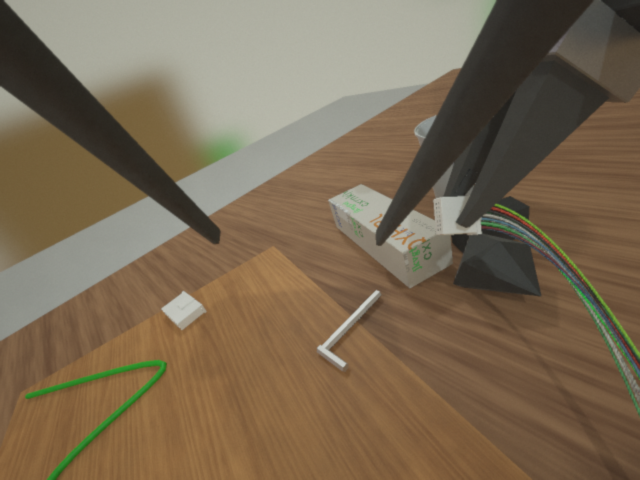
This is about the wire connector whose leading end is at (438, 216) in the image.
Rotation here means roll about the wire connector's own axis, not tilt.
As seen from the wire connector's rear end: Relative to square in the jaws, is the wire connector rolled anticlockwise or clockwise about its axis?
Clockwise
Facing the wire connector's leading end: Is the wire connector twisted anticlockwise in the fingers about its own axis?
Yes
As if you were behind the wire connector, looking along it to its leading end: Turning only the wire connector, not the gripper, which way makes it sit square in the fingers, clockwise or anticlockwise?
Anticlockwise
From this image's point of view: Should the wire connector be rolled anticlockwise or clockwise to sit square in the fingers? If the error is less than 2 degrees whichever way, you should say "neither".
Clockwise
